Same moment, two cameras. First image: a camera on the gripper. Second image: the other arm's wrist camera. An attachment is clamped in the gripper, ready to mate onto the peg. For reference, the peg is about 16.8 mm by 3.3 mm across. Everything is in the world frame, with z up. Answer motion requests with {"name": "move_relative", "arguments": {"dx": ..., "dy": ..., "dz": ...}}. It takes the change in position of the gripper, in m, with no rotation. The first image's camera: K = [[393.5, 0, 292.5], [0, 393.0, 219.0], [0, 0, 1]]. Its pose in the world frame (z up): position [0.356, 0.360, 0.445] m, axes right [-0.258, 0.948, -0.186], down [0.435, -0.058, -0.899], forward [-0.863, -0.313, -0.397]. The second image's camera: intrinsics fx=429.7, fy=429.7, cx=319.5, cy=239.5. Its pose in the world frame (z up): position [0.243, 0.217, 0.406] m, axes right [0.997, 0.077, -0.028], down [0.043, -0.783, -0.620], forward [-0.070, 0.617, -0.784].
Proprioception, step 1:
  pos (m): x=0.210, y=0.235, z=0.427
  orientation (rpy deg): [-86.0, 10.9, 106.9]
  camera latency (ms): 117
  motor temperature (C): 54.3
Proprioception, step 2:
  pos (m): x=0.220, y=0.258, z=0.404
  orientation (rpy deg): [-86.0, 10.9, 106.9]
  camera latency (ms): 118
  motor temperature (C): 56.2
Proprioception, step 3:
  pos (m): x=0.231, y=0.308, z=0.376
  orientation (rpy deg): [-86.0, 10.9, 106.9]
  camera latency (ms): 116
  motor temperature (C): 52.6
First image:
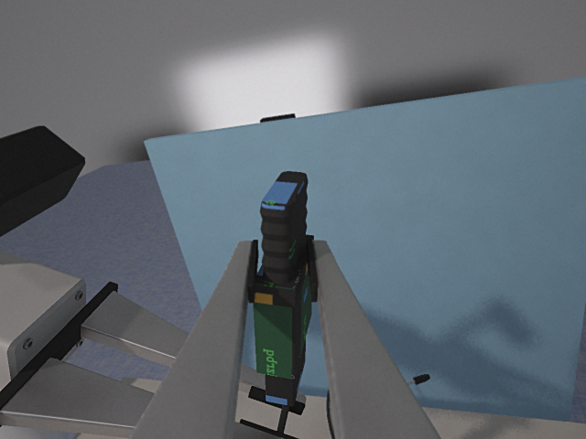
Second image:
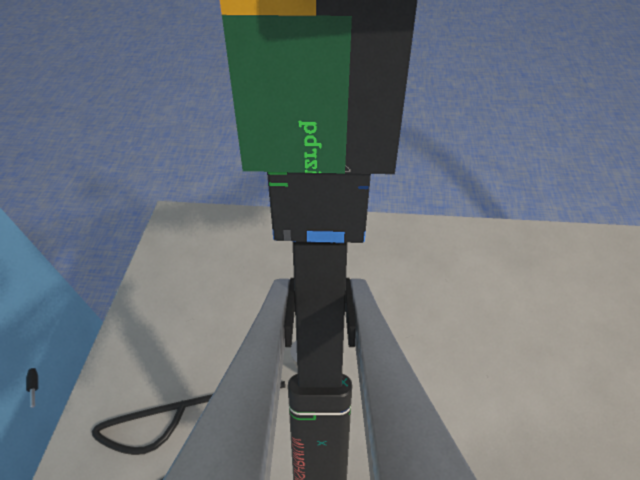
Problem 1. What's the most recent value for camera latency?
116 ms
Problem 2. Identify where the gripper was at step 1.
x=0.210, y=0.235, z=0.427
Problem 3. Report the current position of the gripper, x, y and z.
x=0.231, y=0.308, z=0.376
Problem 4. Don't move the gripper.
{"name": "move_relative", "arguments": {"dx": 0.000, "dy": 0.000, "dz": 0.000}}
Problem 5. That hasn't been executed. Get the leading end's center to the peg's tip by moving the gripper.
{"name": "move_relative", "arguments": {"dx": 0.000, "dy": 0.000, "dz": -0.007}}
